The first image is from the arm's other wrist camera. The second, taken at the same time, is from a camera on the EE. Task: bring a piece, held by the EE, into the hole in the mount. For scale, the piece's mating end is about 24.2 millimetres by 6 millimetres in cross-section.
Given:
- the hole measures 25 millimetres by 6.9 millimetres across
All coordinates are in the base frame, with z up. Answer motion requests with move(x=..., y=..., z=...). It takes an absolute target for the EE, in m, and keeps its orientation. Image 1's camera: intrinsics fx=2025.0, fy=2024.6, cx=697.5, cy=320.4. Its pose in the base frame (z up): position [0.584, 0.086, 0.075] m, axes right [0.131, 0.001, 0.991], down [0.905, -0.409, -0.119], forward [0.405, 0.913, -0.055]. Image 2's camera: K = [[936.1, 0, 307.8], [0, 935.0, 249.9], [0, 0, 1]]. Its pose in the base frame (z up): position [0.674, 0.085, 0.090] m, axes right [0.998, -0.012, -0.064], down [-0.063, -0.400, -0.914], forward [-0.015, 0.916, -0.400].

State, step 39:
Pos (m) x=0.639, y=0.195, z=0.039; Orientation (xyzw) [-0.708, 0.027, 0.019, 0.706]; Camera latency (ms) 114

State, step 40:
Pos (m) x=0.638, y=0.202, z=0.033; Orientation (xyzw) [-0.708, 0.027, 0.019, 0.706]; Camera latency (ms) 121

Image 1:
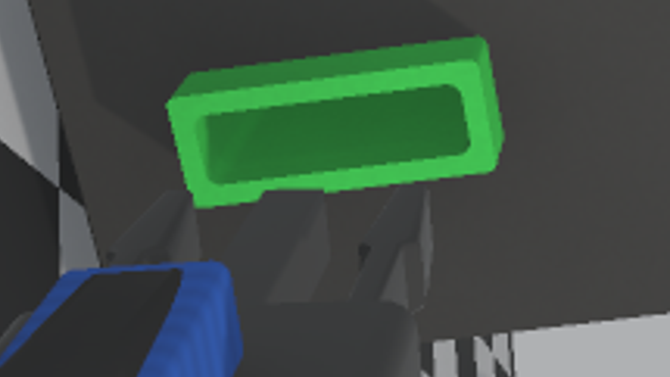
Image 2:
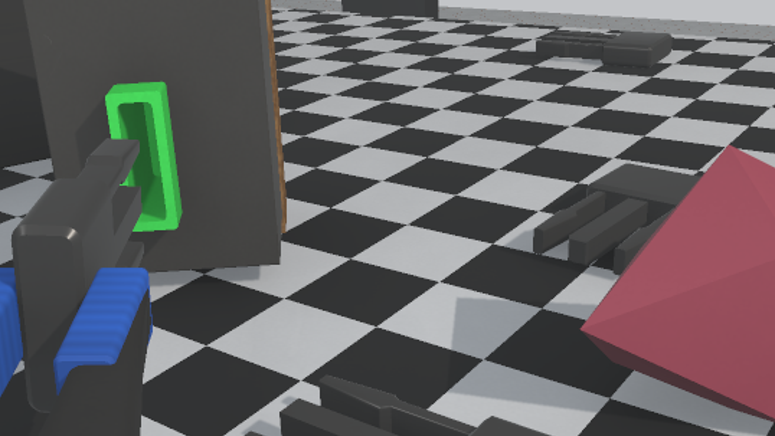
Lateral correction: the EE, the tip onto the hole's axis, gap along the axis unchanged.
move(x=0.638, y=0.202, z=0.032)
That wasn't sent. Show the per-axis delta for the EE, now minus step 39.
x=-0.001, y=0.007, z=-0.006
